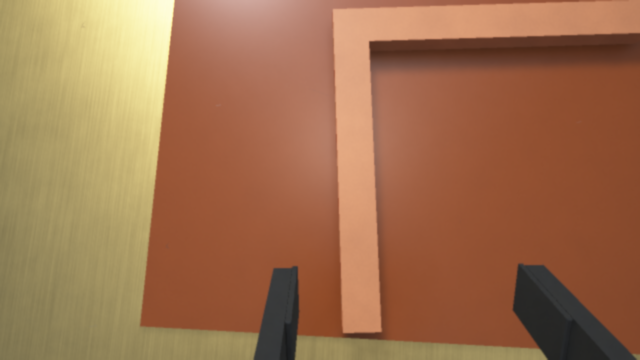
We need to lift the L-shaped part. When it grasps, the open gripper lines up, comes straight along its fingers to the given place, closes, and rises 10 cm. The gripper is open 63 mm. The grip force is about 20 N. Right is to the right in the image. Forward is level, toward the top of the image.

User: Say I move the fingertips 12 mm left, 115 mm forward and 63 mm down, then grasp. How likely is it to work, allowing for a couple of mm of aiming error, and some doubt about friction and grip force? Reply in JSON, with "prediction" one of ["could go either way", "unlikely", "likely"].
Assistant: {"prediction": "unlikely"}
